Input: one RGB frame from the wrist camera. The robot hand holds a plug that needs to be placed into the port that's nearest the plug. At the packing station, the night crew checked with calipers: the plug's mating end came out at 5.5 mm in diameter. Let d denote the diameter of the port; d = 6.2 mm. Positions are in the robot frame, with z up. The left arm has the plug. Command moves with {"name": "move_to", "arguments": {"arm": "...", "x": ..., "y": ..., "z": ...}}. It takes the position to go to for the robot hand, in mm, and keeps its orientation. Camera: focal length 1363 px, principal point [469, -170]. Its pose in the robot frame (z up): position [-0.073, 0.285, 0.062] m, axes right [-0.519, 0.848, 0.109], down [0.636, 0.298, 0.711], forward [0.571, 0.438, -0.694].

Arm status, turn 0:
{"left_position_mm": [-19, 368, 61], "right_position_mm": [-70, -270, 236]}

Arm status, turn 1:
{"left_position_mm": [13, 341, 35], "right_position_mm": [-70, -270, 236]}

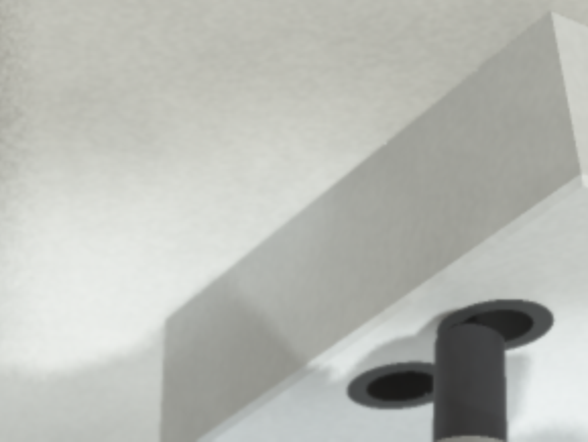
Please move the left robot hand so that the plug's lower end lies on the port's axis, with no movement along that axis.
{"name": "move_to", "arguments": {"arm": "left", "x": 14, "y": 344, "z": 35}}

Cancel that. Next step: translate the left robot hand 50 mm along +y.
{"name": "move_to", "arguments": {"arm": "left", "x": 13, "y": 391, "z": 35}}
